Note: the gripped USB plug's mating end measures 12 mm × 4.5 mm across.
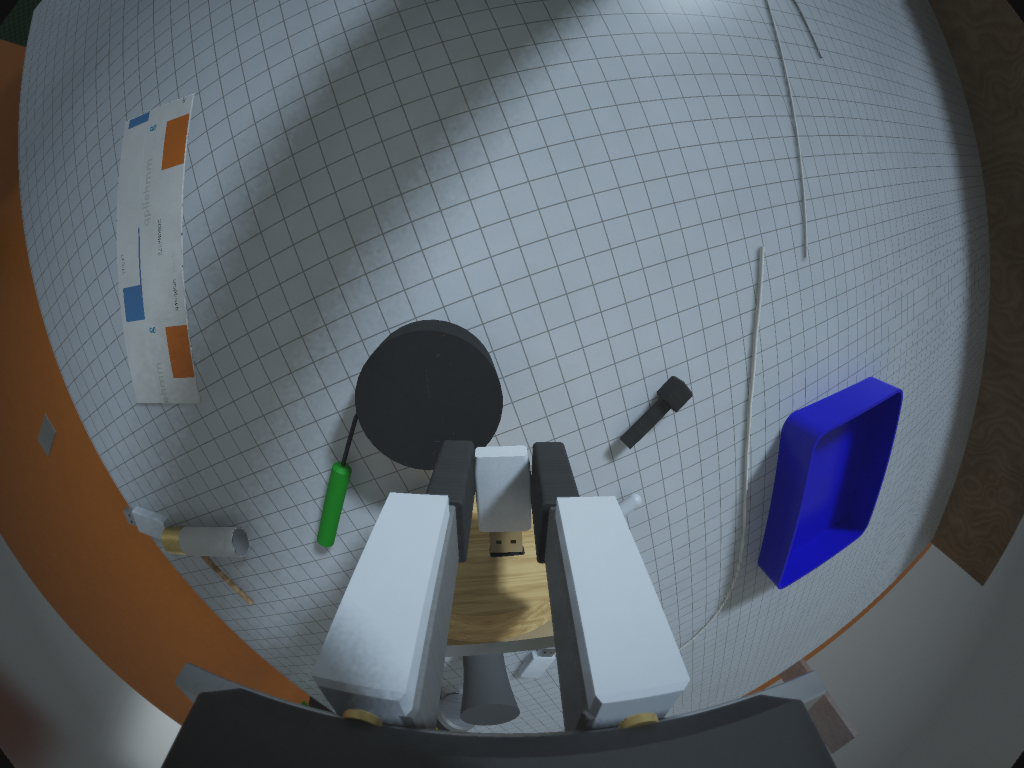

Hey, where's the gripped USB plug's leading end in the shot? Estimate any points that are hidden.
(506, 548)
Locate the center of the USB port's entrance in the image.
(506, 551)
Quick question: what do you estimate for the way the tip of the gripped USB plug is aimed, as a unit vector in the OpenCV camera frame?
[0.03, 0.94, 0.35]
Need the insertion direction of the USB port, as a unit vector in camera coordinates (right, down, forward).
[0.00, 0.95, 0.32]
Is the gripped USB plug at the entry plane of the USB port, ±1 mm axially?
No
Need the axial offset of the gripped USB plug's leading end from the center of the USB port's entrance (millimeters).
5.0
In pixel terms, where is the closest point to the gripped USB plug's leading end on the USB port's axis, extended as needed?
(506, 541)
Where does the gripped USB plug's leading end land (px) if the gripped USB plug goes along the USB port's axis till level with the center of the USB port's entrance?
(506, 557)
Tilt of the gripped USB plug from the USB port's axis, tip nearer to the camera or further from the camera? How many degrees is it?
1 degree further
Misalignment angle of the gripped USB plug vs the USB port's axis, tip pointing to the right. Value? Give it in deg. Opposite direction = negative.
2
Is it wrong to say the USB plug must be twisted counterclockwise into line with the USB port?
No
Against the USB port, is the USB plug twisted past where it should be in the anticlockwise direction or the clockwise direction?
clockwise
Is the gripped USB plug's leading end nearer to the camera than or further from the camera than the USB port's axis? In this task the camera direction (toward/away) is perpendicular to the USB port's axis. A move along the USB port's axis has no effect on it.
Nearer
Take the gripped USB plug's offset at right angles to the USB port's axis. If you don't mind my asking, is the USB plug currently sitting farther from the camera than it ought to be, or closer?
closer
